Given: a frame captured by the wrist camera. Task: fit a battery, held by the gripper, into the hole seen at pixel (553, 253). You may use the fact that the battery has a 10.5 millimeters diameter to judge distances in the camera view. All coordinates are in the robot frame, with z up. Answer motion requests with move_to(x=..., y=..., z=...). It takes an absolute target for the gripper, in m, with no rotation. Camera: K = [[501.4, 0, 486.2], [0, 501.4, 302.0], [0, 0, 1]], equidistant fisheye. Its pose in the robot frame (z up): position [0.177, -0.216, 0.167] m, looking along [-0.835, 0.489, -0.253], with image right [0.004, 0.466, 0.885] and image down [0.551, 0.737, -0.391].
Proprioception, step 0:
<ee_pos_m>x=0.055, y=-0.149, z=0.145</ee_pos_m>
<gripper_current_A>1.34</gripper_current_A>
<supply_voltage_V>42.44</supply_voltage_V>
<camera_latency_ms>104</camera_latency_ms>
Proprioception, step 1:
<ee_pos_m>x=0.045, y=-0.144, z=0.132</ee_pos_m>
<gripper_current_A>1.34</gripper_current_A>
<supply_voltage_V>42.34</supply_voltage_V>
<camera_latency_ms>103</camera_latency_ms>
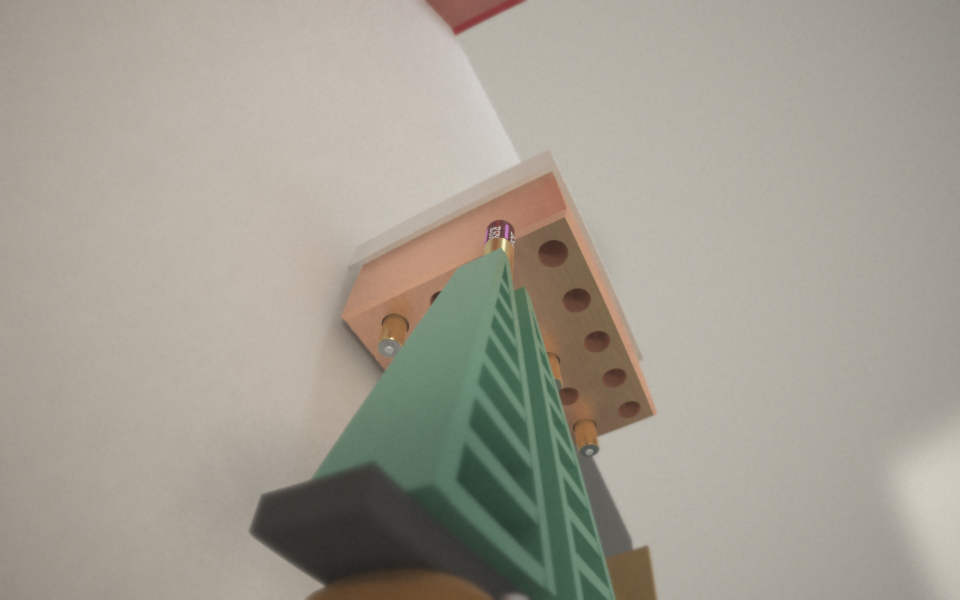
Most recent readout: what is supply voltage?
42.34 V
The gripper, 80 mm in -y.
move_to(x=0.045, y=-0.224, z=0.132)
